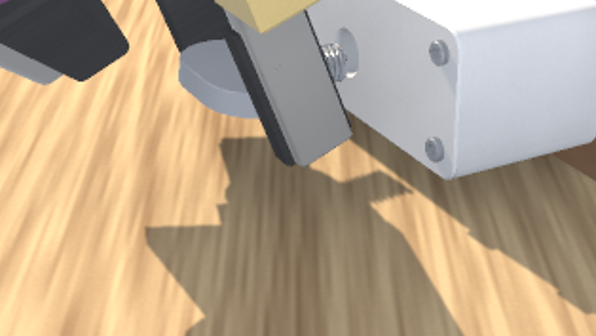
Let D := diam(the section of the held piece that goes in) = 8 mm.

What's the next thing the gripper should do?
Move the held piece 1.7 mm toward the top of the picture. Then slide it straight in.

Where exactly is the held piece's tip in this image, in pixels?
[338, 62]

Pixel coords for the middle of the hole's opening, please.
[346, 52]

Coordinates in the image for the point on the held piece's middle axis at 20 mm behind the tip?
[250, 75]

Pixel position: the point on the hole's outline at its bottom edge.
[350, 73]

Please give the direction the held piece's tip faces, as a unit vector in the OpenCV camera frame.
[0.84, -0.09, 0.53]

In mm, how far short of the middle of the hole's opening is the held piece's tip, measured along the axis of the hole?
2.2 mm

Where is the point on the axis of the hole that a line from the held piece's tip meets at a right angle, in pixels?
[336, 54]

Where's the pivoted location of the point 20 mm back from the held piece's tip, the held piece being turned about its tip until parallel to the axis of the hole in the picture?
[249, 79]

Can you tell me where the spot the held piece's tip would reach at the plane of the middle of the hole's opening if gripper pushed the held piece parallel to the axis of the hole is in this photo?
[347, 60]
